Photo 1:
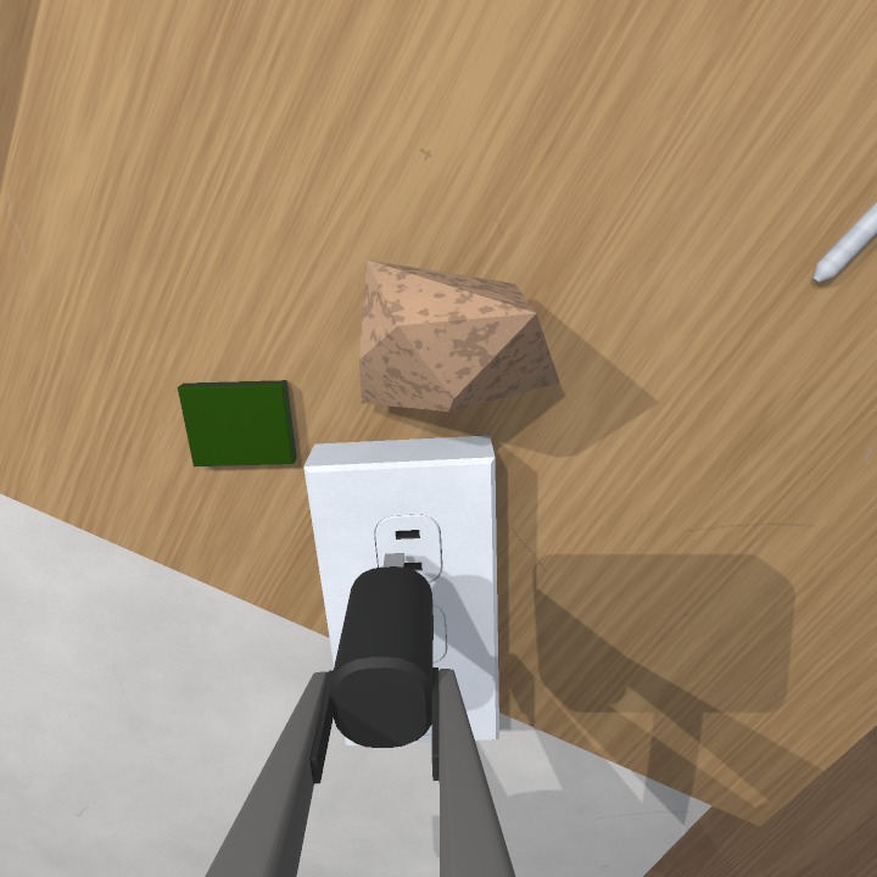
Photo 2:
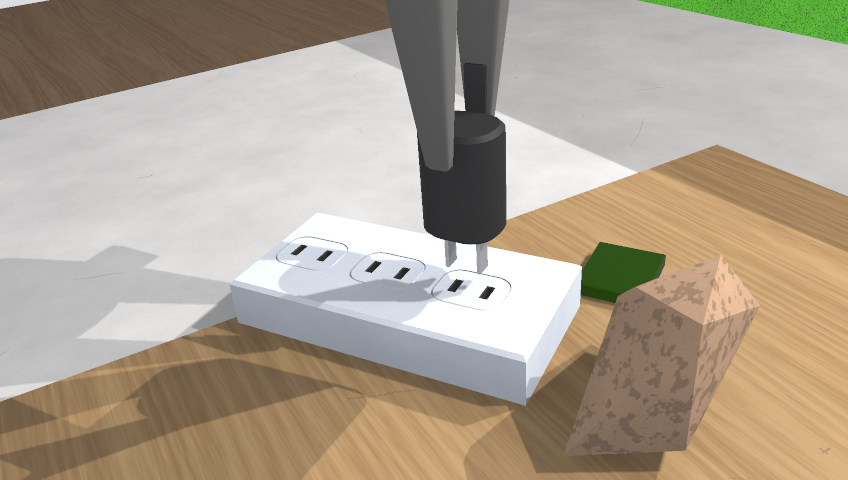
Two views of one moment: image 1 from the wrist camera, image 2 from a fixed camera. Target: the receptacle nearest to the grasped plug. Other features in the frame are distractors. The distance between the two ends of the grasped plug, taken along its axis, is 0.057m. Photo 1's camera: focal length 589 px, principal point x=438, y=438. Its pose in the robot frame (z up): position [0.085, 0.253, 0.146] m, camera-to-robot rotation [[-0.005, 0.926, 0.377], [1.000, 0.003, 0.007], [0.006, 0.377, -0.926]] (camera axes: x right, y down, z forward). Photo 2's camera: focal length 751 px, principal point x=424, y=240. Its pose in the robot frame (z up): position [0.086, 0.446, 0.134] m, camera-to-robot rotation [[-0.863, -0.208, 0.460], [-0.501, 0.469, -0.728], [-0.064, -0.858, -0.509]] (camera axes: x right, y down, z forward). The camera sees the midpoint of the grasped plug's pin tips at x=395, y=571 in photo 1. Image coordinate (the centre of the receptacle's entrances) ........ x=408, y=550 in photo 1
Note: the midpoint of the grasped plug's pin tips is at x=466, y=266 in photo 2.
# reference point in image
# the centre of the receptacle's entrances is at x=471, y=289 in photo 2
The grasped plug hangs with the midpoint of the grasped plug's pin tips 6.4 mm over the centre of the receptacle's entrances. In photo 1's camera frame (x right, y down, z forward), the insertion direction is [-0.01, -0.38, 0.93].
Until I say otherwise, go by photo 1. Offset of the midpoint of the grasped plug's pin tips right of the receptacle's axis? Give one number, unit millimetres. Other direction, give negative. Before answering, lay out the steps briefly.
Tip at x=395, y=571, receptacle at x=408, y=550
Gap along the axis ≈ 6.4 mm
Pushed straight in, it lands at x=397, y=560
Its miss has a component of 11.0 px left
Scale that way ≈ 2.97 px/mm
Offset = 11.0 / 2.97 = 3.7 mm
So: -3.7
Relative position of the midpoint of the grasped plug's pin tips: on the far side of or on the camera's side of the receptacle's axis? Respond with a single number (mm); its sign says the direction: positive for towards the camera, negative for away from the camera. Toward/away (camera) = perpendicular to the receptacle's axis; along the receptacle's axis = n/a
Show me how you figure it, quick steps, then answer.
Photo 1: tip at x=395, y=571, receptacle at x=408, y=550
Photo 2: tip at x=466, y=266, receptacle at x=471, y=289
Let g be the gap along the axis, d the offset away from photo 1's camera, and s the offset to the right in photo 1
s ≈ -3.7 mm
In photo 1 it looks 6.8 mm out along the axis: 0.55 g + 0.84 d + 0.01 s = 6.8
In photo 2 it looks 8.2 mm out along the axis: 0.82 g + 0.31 d - 0.47 s = 8.2
Solving: g = 6.4 mm, d = 4.0 mm
So: -4.0
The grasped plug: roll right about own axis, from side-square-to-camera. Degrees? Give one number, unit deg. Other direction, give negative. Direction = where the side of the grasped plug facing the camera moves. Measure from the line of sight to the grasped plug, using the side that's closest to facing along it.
-8
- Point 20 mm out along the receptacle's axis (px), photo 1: x=406, y=587
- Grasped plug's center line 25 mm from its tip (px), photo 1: x=390, y=621
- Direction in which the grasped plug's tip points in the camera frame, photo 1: [-0.01, -0.38, 0.93]
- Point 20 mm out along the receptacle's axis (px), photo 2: x=469, y=242
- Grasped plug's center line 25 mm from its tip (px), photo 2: x=464, y=207
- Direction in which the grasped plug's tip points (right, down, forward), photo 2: [0.06, 0.86, 0.51]
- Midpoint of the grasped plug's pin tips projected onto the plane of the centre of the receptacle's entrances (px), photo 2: x=467, y=281
